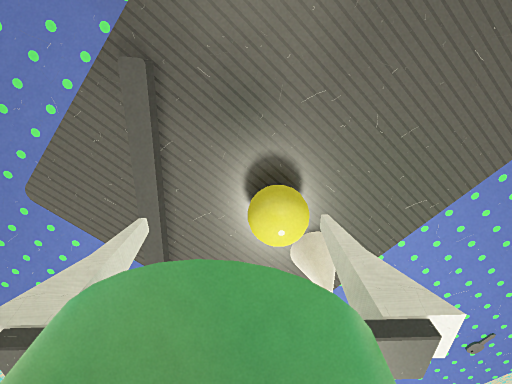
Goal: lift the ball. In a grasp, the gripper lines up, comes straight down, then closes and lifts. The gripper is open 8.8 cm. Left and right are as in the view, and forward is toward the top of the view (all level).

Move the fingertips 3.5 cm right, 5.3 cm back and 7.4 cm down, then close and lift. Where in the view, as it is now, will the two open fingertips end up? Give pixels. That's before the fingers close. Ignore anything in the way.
(232, 229) and (332, 227)

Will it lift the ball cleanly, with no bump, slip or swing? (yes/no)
no
